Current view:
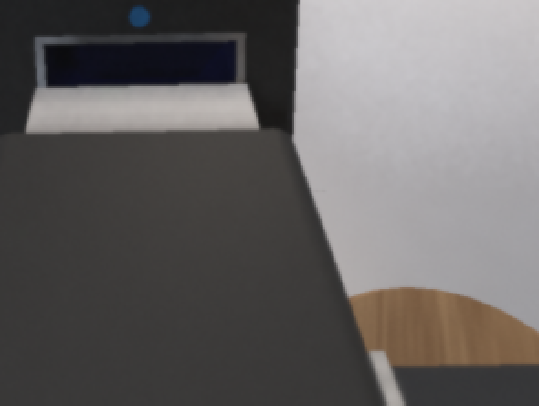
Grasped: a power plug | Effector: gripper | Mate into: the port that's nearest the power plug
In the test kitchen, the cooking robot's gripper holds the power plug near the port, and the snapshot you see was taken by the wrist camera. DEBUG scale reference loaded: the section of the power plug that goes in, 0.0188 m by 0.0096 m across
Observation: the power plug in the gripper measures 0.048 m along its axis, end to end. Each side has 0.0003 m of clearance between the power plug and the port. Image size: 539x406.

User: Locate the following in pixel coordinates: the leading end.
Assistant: (142, 132)

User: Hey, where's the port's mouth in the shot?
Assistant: (140, 88)

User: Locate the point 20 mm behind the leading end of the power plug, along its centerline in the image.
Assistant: (144, 277)

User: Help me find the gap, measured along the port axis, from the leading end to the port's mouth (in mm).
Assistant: 9.6

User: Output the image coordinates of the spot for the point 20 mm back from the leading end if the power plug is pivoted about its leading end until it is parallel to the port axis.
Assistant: (145, 277)

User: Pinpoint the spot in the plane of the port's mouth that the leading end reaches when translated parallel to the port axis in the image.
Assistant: (141, 85)

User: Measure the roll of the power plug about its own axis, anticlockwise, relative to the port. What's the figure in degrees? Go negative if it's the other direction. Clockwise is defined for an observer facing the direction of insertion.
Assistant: 0

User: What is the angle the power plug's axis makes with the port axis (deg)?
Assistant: 0
